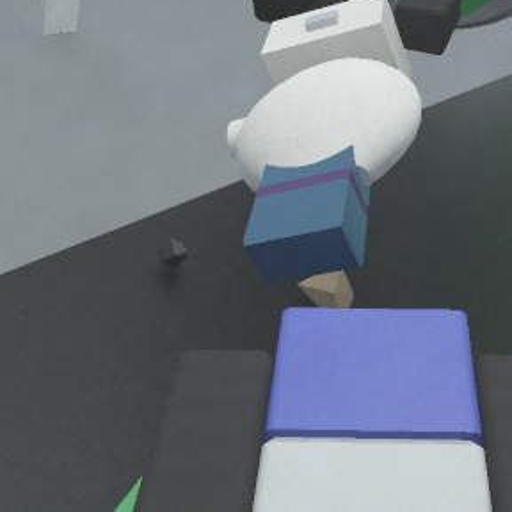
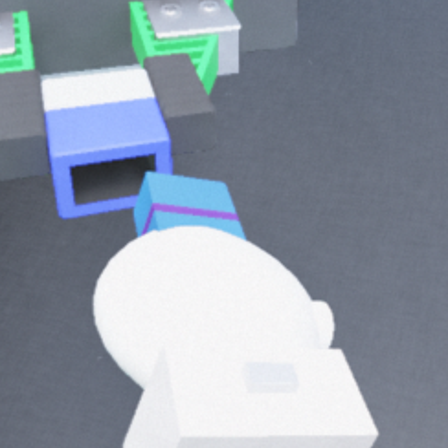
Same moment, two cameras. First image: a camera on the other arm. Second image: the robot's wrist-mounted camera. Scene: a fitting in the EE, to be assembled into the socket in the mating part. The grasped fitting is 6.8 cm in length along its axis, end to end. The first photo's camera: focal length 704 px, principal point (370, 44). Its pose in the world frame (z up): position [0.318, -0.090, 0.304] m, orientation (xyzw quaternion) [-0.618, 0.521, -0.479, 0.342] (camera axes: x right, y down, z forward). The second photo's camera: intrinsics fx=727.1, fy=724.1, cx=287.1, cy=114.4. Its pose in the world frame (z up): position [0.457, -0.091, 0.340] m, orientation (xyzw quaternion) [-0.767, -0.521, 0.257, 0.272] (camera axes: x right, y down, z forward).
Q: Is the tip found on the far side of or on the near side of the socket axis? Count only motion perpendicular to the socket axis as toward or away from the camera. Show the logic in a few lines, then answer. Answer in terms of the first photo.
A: The first photo: tip at (302, 256), socket at (374, 350)
The second photo: tip at (179, 195), socket at (115, 179)
Let g be the gap along the axis, d the offset away from the first photo's camera, and s the offset to the right in the first photo
s ≈ -8.5 mm
In the first photo it looks 9.7 mm out along the axis: 0.78 g - 0.62 d - 0.04 s = 9.7
In the second photo it looks 4.5 mm out along the axis: 0.62 g + 0.79 d - 0.02 s = 4.5
Solving: g = 10.1 mm, d = -2.4 mm
Final answer: Near side
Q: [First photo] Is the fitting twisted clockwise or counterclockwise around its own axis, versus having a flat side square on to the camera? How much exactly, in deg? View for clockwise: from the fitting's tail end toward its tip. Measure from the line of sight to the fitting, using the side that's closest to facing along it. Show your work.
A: Across its tip, its midline runs from (256, 265) to (350, 247)
Square to the camera, that would run from (252, 247) to (352, 265)
So it's rolled about 29° clockwise
Final answer: Clockwise, 29°
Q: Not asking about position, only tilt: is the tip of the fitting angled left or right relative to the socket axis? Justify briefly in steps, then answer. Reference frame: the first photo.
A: Tip at (302, 256)
50 mm back along its center line: (344, 38)
If it were straight, that would be at (330, 48)
The difference has a component of 13.1 px right
At about 5.67 px/mm, that's 13.1 / 5.67 = 2.3 mm
Its tail end leans asin(2.3 / 50) = 3° that way, so its tip points left
Final answer: Left
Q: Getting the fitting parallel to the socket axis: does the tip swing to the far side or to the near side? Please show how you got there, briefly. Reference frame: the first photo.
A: Tip at (302, 256)
50 mm back along its center line: (344, 38)
If it were straight, that would be at (330, 48)
The difference has a component of 11.7 px to the near side
At about 5.02 px/mm, that's 11.7 / 5.02 = 2.3 mm
Its tail end leans asin(2.3 / 50) = 3° that way, so its tip points to the far side
Final answer: Near side
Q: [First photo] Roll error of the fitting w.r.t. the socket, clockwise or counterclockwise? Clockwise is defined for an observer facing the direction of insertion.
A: Clockwise
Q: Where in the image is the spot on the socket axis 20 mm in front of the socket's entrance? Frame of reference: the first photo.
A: (375, 218)
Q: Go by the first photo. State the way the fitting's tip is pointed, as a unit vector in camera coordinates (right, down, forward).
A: [-0.06, 0.51, -0.86]
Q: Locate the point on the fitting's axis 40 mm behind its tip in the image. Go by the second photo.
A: (239, 420)
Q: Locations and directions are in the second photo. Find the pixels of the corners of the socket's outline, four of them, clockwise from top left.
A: (68, 166), (155, 152), (158, 192), (74, 206)
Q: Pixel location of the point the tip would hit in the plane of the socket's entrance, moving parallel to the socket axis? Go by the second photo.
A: (166, 156)
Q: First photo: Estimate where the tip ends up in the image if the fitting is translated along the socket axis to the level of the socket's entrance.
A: (292, 329)
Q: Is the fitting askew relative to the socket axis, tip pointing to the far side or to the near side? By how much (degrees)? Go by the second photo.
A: Far side, 3°
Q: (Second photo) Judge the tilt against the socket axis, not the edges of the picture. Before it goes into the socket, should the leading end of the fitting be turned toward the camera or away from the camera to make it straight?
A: toward
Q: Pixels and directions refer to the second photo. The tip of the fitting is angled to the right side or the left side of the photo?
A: It is angled to the right side.
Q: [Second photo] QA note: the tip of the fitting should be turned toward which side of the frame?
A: Left
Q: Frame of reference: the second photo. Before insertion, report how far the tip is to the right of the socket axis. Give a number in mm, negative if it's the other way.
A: +8.7
